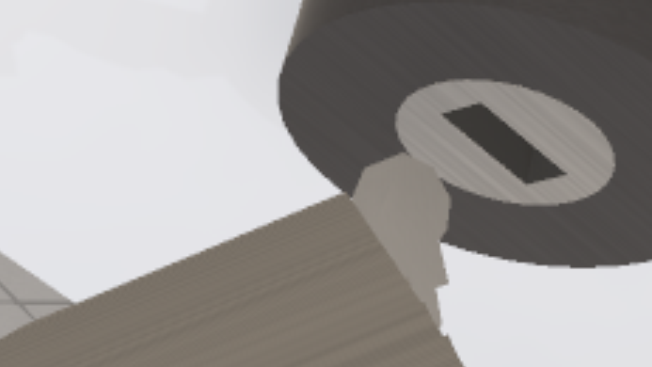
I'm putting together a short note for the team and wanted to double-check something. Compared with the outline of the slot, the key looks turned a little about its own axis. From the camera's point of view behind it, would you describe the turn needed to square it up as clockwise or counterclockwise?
Counterclockwise

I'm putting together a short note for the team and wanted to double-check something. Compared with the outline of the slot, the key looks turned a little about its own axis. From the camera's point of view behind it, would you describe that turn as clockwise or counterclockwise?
Clockwise

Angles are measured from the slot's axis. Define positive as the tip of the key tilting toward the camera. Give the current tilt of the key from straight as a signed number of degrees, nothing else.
-30.7

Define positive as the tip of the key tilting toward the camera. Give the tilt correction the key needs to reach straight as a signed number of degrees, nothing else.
30.7

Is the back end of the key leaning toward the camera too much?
Yes

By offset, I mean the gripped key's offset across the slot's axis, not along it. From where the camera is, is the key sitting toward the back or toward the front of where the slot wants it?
back

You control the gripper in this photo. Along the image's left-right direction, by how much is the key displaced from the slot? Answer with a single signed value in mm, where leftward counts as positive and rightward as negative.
+4.2 mm
